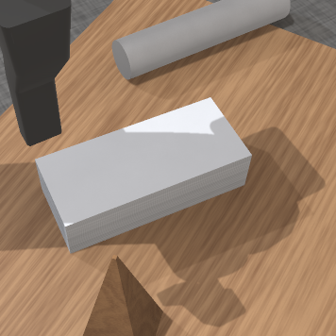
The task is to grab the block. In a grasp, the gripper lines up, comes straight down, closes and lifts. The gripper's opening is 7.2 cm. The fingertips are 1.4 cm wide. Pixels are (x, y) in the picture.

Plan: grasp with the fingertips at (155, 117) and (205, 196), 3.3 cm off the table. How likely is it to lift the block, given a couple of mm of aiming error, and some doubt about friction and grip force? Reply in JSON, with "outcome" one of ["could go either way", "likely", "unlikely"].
{"outcome": "unlikely"}
